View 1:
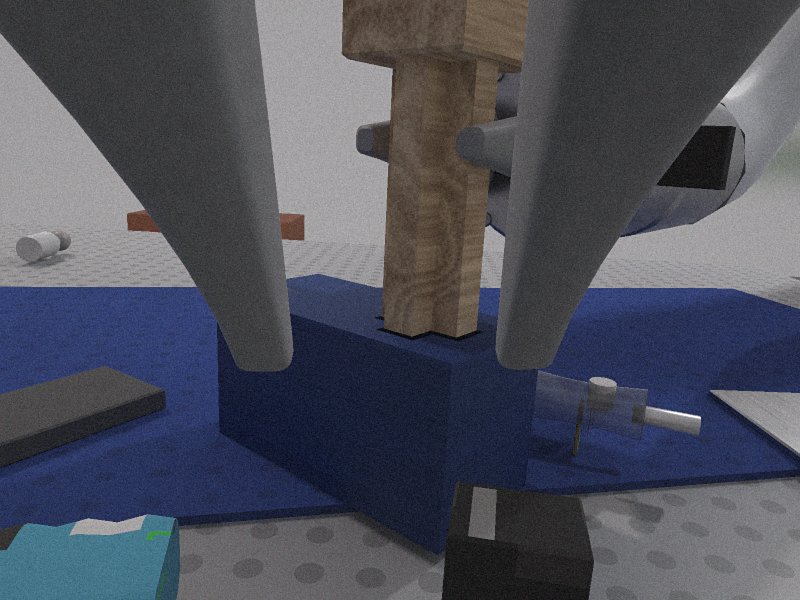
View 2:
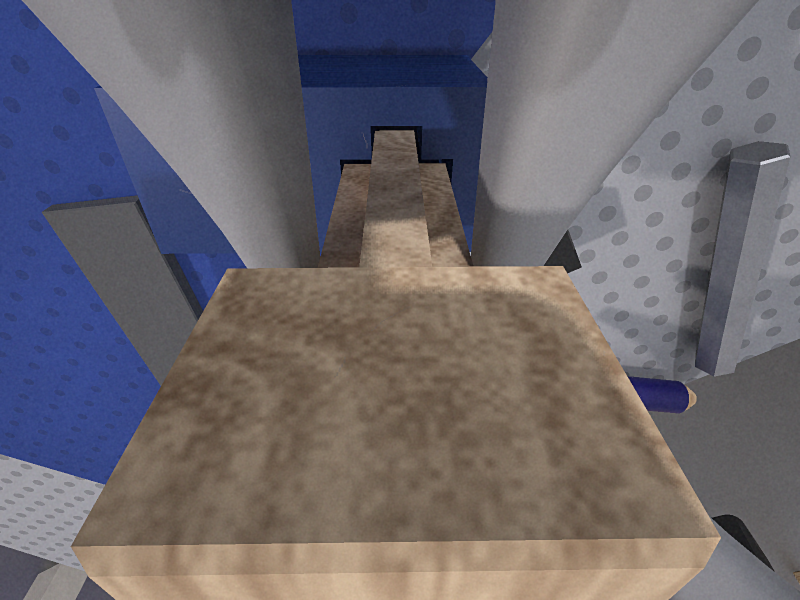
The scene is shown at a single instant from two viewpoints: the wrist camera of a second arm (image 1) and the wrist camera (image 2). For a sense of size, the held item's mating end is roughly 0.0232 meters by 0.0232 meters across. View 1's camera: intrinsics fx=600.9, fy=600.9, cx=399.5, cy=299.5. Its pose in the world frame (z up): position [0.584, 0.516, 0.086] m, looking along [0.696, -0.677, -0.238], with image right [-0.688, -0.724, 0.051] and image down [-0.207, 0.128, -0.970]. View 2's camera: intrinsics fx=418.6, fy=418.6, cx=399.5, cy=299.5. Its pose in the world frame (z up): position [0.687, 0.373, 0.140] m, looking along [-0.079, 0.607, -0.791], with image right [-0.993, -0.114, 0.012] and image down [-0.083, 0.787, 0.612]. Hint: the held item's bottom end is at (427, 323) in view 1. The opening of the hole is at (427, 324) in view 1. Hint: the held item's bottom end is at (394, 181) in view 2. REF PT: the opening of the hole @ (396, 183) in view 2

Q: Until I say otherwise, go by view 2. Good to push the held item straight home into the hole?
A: Yes. It's lined up and straight, so push it straight in.
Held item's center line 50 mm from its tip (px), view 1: (441, 113)
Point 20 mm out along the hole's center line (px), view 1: (433, 244)
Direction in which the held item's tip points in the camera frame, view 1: [-0.05, 0.97, 0.24]
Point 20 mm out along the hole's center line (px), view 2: (397, 222)
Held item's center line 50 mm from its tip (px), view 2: (396, 318)
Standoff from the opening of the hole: 0.2 mm
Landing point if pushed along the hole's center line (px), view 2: (394, 181)
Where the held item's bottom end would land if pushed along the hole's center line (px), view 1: (427, 324)
